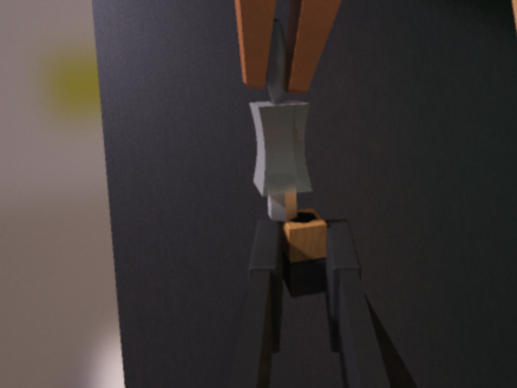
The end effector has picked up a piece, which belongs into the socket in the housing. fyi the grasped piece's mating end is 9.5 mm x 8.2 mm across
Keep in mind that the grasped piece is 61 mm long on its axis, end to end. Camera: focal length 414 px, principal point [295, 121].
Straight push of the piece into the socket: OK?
No. Swing the piece's tail end 3° toward the viewer, pivoting on its tip. Move the piece 6.1 mm to the right. Then slide it straight in.
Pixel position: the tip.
[282, 216]
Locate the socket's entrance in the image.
[302, 217]
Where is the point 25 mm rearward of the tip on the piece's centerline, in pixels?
[279, 139]
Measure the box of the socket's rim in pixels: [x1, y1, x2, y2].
[287, 211, 317, 223]
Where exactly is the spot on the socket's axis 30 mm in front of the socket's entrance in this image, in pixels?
[299, 124]
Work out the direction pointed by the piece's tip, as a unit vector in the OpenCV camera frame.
[0.04, 0.99, 0.12]
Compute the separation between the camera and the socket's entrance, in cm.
13.5 cm
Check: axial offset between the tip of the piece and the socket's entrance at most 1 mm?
Yes
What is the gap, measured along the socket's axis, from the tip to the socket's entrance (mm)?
0.4
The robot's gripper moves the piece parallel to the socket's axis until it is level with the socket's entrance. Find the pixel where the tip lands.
[282, 217]
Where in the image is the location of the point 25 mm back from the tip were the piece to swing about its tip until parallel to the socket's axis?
[280, 139]
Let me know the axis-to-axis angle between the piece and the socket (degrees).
3
